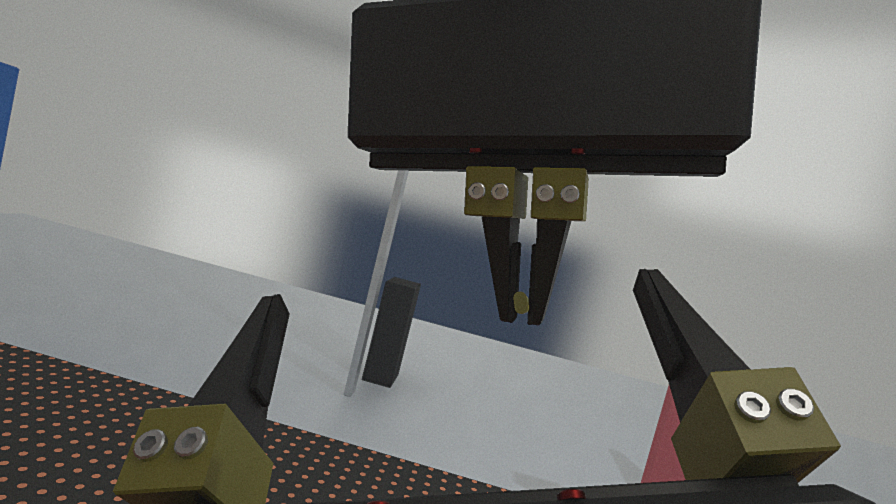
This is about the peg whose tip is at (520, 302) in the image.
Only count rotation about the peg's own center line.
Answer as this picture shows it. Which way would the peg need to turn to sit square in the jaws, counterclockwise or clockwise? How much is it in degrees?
12° clockwise

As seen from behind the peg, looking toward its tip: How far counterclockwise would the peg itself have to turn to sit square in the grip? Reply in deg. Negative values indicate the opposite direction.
12

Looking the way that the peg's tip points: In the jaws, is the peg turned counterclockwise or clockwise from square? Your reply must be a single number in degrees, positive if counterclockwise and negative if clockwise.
-12

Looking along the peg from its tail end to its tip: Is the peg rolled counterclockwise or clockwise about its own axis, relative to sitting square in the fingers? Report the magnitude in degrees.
12° clockwise
